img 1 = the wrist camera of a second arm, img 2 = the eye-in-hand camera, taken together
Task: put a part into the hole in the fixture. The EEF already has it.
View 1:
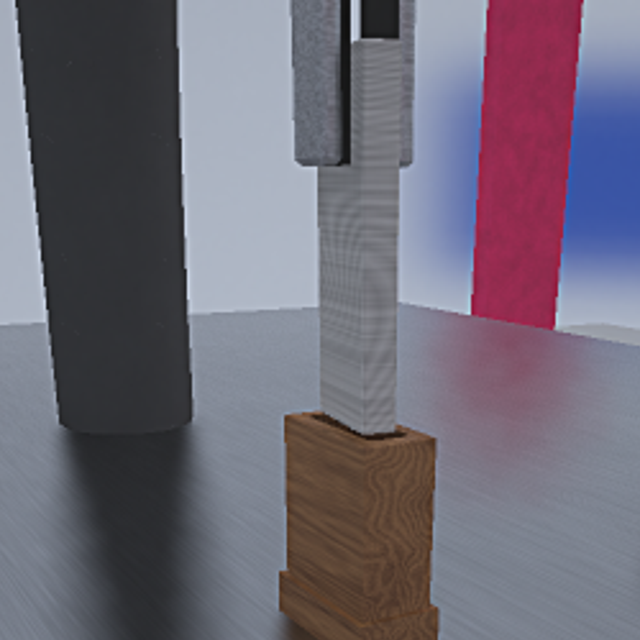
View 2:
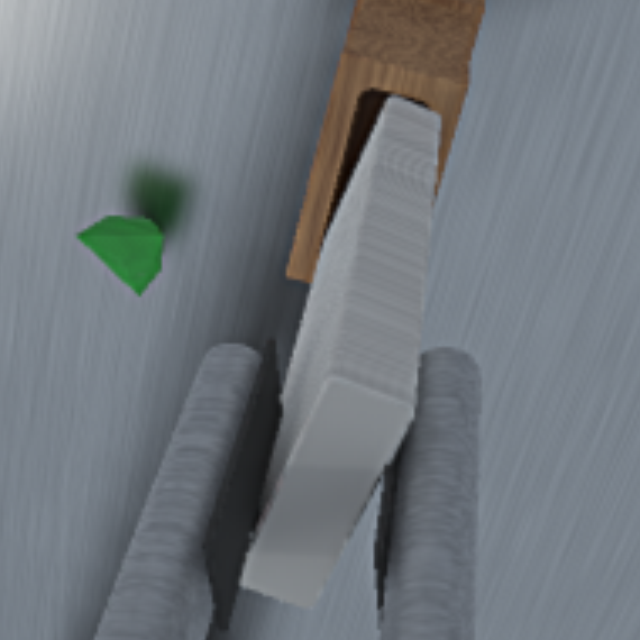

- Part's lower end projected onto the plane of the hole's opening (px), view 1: (356,426)
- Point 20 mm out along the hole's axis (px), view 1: (357,350)

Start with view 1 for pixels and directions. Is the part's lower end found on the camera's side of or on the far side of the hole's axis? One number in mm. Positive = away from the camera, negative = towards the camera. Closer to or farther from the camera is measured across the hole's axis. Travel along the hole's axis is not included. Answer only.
-1.8

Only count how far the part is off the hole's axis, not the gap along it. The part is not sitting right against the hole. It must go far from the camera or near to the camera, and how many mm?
Far from the camera, by 1.8 mm.
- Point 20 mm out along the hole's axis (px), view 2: (361,234)
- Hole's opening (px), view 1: (357,425)
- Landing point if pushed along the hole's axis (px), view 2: (381,179)
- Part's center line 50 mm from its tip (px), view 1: (356,222)
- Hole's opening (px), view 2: (373,185)
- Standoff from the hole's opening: 1.4 mm

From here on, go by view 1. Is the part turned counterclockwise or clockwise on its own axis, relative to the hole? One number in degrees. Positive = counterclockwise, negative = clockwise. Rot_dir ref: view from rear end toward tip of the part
-9
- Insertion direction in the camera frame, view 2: [-0.01, -0.33, 0.94]
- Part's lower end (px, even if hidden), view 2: (380,182)
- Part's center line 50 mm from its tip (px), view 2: (352,327)
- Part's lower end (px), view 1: (356,421)

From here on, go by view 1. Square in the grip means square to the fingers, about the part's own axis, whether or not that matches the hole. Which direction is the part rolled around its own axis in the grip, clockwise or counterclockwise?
Clockwise
